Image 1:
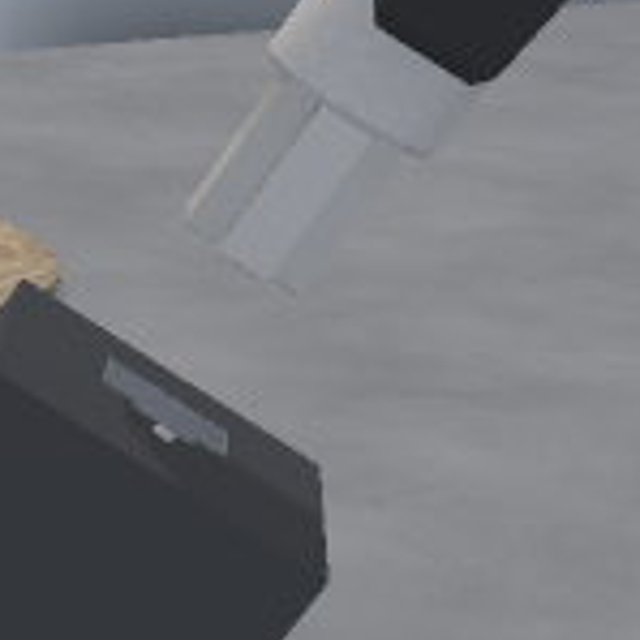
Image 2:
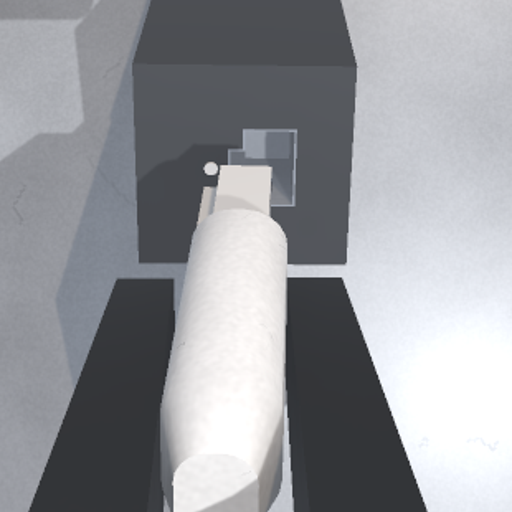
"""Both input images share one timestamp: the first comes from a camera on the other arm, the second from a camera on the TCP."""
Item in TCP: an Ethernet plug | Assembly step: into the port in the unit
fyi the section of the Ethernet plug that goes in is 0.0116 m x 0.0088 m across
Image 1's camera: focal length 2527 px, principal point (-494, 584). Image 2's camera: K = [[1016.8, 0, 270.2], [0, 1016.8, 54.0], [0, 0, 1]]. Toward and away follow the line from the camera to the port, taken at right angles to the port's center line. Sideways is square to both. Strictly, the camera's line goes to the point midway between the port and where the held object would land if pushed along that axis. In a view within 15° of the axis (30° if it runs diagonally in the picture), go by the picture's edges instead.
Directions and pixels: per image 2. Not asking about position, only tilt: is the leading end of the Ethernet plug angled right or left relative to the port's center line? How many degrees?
2° right
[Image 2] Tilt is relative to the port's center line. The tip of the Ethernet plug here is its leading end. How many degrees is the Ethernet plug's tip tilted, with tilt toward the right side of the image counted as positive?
2°
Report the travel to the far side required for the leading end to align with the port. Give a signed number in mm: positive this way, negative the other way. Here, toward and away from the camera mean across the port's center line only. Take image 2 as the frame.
3
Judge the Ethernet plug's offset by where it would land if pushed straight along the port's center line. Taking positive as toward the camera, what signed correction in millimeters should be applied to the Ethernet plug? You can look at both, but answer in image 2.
-3 mm
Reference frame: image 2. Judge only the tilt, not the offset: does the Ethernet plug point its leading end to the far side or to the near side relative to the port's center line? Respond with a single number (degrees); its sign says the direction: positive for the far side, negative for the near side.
0
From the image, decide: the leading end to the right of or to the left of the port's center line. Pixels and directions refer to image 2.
left
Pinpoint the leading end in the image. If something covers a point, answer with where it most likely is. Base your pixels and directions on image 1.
(241, 250)
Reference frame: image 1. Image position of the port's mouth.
(165, 406)
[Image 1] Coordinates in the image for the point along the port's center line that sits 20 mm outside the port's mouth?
(301, 223)
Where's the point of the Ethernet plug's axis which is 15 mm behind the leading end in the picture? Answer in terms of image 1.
(348, 104)
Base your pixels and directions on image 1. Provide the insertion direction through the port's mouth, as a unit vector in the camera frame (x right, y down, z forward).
[-0.47, 0.77, 0.43]
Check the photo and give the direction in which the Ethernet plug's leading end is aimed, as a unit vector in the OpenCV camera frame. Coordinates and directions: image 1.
[-0.46, 0.75, 0.47]
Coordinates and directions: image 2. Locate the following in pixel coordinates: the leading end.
(245, 203)
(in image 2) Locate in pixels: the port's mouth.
(269, 168)
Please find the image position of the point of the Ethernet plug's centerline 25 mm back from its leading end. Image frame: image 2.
(234, 317)
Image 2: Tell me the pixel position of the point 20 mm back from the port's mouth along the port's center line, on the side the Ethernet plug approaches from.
(271, 241)
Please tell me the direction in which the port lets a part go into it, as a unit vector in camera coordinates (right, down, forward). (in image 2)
[-0.01, -0.37, 0.93]
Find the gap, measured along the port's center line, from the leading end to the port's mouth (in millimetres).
16
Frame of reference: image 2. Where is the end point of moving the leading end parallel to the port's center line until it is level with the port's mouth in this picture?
(246, 148)
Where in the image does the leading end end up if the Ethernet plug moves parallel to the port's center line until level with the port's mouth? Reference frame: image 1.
(134, 398)
